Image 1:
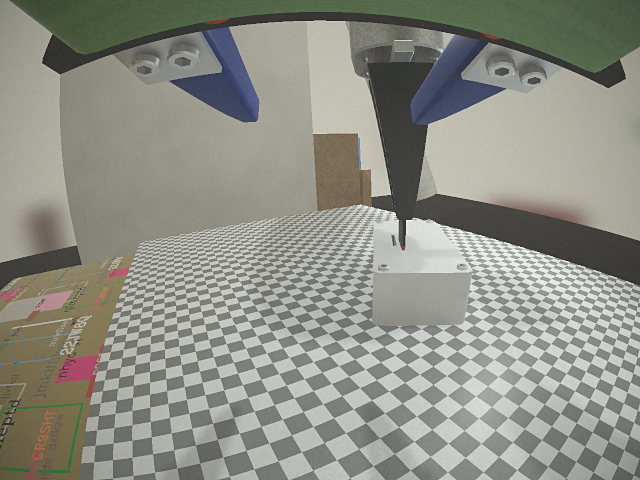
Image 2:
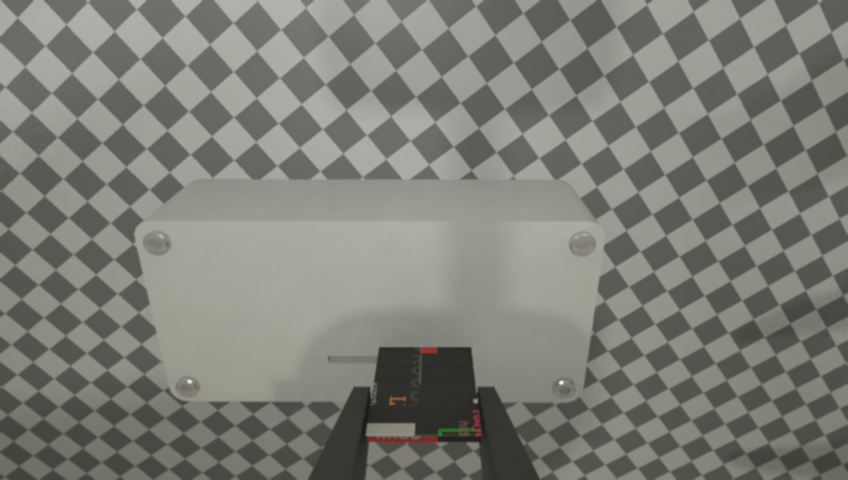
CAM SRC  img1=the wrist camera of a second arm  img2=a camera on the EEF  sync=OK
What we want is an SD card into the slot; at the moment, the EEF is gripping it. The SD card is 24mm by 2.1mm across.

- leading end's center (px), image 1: (401, 244)
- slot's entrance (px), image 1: (393, 240)
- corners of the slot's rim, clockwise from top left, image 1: (391, 235), (394, 235), (396, 245), (393, 245)
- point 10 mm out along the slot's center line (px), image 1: (394, 226)
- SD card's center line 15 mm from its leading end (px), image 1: (402, 221)
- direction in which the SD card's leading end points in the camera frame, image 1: [0.05, 0.96, 0.28]
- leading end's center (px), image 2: (425, 349)
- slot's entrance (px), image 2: (373, 359)
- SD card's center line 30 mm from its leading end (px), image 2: (423, 432)
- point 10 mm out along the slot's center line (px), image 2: (370, 384)
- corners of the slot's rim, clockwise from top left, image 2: (327, 355), (419, 356), (419, 363), (328, 363)
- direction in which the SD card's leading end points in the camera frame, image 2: [0.01, -0.40, 0.92]
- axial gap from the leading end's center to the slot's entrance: 1.3 mm
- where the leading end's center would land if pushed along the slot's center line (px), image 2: (425, 347)
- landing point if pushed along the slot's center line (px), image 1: (401, 246)

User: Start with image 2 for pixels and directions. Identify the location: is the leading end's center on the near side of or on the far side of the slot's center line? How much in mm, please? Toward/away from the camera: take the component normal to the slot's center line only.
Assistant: near side, 5.2 mm

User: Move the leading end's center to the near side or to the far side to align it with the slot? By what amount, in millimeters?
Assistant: far side, 5.2 mm

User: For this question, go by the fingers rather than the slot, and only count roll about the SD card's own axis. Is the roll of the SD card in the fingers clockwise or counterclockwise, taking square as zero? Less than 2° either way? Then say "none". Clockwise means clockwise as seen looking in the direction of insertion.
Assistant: none

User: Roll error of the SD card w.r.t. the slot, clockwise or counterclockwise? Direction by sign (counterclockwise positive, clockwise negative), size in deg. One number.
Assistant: 1

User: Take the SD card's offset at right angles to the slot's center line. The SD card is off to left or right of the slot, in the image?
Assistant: Right

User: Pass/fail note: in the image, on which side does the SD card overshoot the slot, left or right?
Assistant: Right
